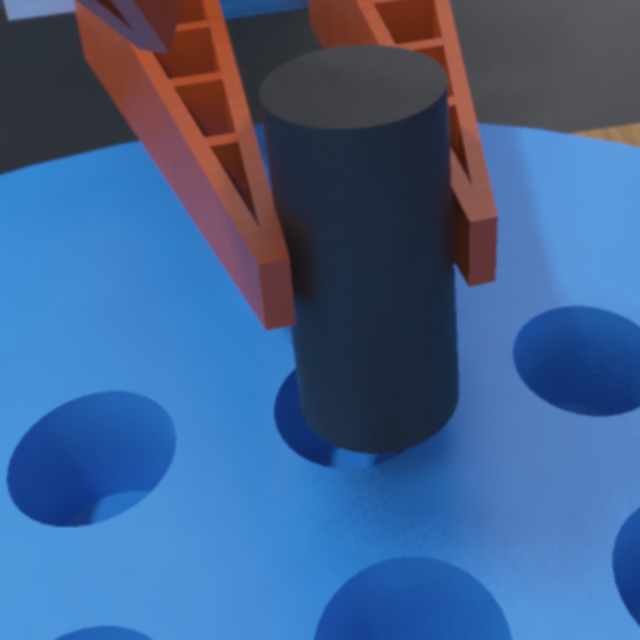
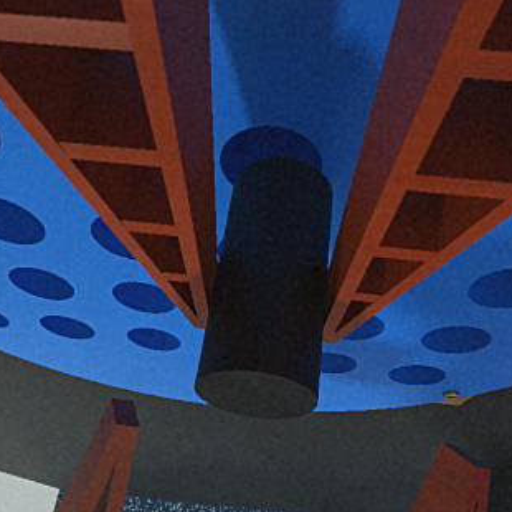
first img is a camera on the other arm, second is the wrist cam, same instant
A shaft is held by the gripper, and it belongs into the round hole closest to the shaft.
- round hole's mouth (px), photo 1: (352, 403)
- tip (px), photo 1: (380, 391)
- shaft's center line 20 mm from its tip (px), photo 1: (369, 272)
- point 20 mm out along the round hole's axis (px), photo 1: (345, 295)
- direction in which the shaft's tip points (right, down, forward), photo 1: [0.06, 0.90, 0.43]
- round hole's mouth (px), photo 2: (270, 165)
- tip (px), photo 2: (282, 195)
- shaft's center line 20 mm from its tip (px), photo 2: (272, 271)
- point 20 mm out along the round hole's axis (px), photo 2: (260, 242)
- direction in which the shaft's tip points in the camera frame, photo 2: [0.15, -0.87, 0.47]
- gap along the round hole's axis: 5.0 mm
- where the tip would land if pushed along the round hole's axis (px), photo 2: (284, 178)
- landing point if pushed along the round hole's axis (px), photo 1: (381, 416)
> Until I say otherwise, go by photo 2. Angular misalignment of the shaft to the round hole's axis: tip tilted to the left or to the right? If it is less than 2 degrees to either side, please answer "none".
none
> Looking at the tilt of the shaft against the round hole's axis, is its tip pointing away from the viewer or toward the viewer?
away
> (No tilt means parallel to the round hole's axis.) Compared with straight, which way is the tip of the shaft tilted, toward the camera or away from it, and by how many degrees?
Away from the camera, 4°
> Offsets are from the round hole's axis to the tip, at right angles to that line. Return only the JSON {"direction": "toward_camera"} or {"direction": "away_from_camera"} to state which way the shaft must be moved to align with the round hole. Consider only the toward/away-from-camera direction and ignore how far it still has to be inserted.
{"direction": "toward_camera"}
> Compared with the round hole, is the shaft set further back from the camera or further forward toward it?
Further back
